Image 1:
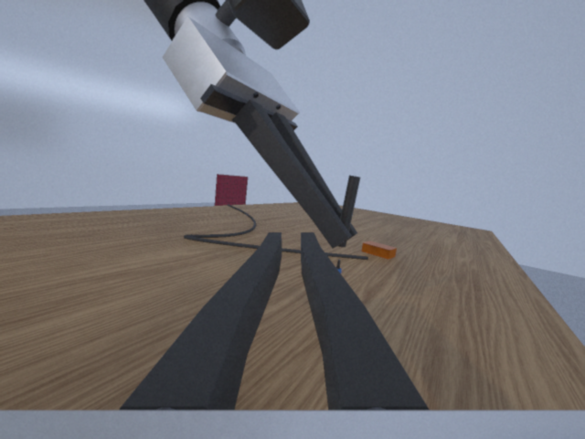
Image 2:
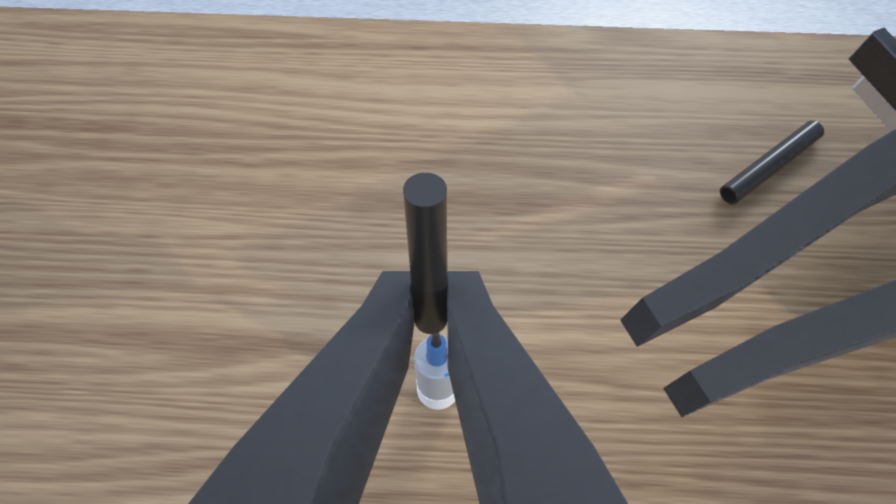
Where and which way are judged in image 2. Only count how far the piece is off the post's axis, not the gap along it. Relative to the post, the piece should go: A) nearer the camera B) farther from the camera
B

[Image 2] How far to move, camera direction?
1.2 mm away from the camera.

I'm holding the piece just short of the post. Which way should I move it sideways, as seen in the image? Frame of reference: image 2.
Right.

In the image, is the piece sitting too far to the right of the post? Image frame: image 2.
No

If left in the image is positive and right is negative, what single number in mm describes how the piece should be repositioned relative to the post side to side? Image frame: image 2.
-1.2 mm

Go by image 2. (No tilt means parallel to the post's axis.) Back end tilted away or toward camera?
away
